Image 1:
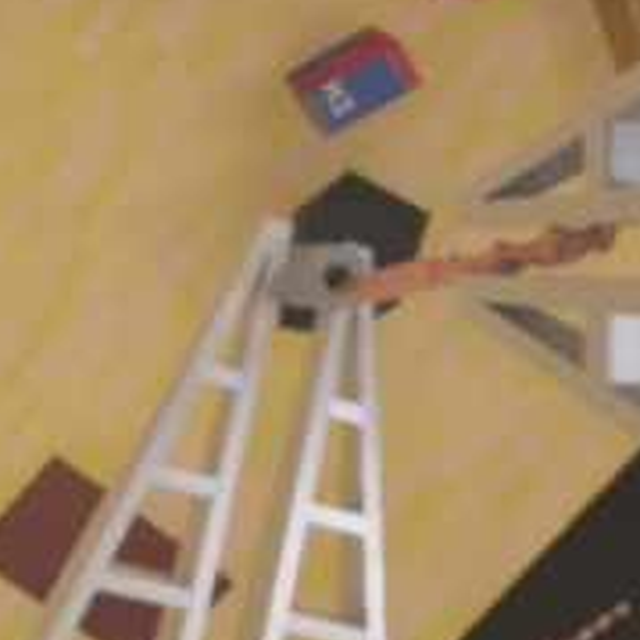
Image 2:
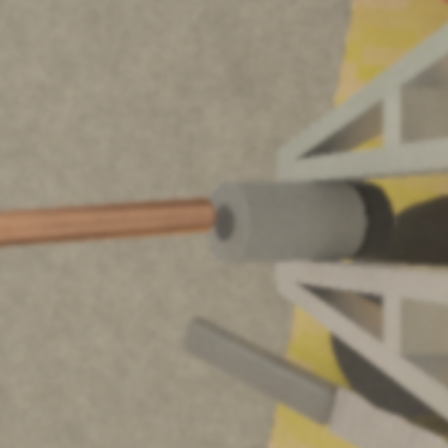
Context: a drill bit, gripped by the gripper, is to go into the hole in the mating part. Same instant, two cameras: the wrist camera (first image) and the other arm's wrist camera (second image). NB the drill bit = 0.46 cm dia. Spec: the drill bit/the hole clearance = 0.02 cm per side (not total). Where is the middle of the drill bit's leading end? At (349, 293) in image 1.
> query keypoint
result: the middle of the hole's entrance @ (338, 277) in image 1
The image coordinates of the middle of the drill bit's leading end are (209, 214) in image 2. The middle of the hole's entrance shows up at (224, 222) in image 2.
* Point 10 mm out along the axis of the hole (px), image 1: (363, 279)
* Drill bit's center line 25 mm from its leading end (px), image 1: (416, 277)
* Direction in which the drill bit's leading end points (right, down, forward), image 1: [-0.20, 0.13, 0.97]
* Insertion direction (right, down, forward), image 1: [-0.22, 0.00, 0.97]
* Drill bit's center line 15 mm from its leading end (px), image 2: (98, 222)
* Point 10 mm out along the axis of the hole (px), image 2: (156, 223)
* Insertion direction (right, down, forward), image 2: [0.95, -0.01, 0.32]
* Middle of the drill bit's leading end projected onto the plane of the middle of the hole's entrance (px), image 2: (233, 214)
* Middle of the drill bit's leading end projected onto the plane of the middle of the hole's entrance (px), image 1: (340, 292)
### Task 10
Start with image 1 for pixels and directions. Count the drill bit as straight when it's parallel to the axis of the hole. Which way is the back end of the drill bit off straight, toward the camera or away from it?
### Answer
Toward the camera, by 2°.
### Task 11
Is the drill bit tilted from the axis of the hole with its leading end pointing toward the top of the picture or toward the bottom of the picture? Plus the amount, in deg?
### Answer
7° down
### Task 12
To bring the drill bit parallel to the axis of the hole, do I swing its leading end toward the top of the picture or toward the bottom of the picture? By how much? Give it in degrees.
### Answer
7° up
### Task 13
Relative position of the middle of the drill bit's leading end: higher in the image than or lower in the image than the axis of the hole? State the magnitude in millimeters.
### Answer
2.4 mm lower
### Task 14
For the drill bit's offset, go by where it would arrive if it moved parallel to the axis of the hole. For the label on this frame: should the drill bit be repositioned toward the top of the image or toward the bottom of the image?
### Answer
Top
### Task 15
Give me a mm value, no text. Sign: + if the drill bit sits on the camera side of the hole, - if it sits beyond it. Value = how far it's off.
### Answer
-0.7
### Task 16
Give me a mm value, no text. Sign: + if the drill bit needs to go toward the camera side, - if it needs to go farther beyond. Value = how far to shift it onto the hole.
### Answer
0.7
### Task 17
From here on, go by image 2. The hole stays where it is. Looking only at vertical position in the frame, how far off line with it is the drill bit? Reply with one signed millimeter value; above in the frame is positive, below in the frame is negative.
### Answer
+1.1 mm
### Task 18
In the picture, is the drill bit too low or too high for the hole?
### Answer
It's too high in the picture.
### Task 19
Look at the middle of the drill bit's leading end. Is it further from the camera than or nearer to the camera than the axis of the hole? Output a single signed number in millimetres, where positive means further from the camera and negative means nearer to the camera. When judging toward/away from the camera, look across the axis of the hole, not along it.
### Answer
-2.3
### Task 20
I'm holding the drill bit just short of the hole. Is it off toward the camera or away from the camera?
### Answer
It's off toward the camera.
